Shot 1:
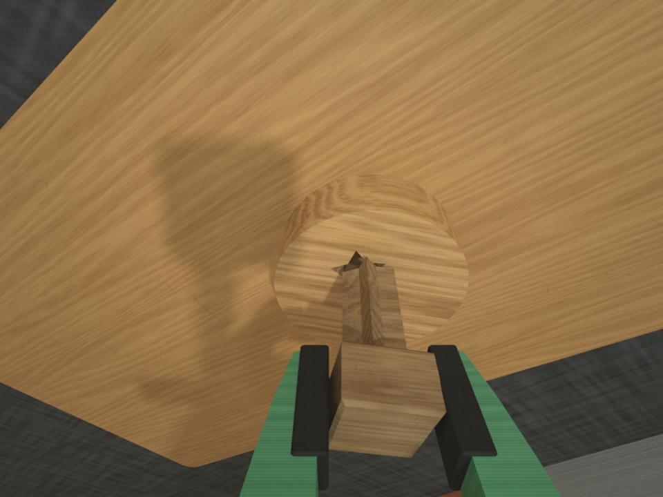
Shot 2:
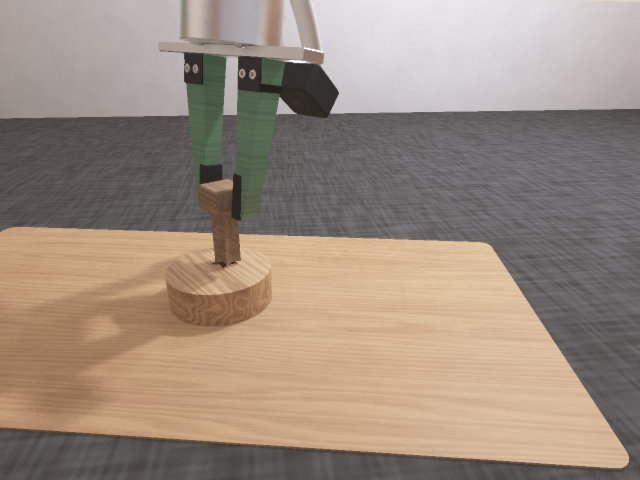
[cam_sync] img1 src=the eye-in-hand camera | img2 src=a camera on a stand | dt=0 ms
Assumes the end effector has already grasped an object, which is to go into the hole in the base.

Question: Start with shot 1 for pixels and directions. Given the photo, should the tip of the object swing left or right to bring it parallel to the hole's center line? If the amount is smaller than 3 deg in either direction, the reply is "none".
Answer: none
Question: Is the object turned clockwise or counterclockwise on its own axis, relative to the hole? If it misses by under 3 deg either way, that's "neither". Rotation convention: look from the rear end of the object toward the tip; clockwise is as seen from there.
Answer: neither
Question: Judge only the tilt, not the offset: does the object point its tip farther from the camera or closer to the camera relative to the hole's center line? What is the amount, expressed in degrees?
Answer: 0.1 deg farther
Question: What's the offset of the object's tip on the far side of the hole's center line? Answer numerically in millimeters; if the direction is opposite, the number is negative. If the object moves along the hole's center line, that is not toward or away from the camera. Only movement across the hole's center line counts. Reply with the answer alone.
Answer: -0.4
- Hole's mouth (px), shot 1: x=358, y=272
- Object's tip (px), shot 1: x=368, y=276
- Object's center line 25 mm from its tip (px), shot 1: x=373, y=337
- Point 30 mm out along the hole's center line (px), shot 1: x=362, y=347
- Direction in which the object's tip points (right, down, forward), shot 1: [0.02, -0.63, 0.78]
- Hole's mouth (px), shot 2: x=224, y=261
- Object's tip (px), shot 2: x=228, y=259
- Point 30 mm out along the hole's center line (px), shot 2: x=221, y=220
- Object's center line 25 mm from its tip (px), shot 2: x=225, y=224
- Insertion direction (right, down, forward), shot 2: [0.00, 0.91, 0.41]
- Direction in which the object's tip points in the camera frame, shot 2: [-0.01, 0.91, 0.40]
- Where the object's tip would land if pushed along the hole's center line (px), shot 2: x=228, y=262
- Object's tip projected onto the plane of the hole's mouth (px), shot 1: x=368, y=271
